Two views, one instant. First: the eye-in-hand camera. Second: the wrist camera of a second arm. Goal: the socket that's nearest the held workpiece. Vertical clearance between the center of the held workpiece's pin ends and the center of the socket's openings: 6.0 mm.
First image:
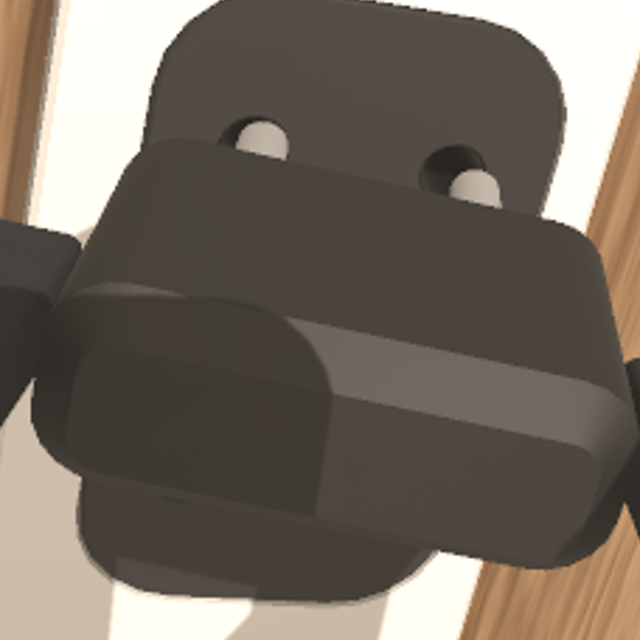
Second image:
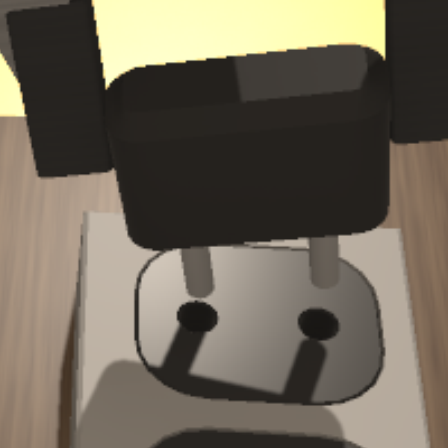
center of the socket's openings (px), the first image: (355, 162)
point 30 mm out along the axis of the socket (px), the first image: (418, 336)
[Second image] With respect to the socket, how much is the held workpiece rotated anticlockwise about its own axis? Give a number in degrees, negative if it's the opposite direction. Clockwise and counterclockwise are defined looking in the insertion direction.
0.0
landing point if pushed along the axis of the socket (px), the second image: (256, 308)
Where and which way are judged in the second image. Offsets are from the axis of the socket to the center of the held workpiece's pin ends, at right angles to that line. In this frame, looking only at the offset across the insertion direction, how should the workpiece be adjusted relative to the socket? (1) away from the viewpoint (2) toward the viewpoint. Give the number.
2
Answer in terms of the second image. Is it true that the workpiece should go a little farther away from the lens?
No
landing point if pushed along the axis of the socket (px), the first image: (359, 138)
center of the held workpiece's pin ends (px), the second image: (262, 284)
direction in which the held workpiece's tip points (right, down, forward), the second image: [0.22, 0.59, 0.78]
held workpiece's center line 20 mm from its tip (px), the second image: (254, 199)
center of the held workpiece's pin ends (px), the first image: (369, 166)
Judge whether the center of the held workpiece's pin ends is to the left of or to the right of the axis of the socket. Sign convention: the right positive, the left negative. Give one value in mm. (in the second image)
-0.7
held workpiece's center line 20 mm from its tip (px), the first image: (356, 272)
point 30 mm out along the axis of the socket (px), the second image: (291, 191)
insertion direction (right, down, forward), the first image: [-0.21, -0.42, 0.88]
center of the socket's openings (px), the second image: (257, 320)
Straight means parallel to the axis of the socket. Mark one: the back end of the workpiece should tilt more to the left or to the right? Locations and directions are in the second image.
right
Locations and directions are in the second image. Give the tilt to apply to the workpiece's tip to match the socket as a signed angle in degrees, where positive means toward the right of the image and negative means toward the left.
-12.1°
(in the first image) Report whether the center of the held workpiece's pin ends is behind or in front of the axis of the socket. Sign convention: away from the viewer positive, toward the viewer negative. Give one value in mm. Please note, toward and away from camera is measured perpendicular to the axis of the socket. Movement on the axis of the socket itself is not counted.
-2.2
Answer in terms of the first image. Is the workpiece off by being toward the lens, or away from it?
Toward the lens, 2.2 mm.
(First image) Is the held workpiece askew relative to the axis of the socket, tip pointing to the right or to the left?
right
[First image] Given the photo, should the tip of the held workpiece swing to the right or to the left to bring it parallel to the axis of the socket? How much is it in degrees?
10.8° left
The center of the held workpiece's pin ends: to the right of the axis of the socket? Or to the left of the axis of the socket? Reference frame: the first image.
right
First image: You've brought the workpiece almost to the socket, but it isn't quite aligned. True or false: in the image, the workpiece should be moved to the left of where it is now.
True
